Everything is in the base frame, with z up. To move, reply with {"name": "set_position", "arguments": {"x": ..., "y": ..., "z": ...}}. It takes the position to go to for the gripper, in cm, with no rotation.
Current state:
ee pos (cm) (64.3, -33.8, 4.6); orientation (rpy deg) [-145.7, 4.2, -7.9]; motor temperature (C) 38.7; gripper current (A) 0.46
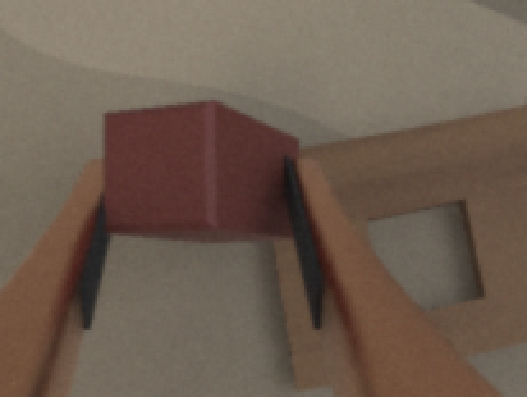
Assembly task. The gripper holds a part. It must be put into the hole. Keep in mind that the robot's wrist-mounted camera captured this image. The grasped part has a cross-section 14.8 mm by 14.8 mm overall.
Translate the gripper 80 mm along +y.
{"name": "set_position", "arguments": {"x": 64.3, "y": -25.8, "z": 4.6}}
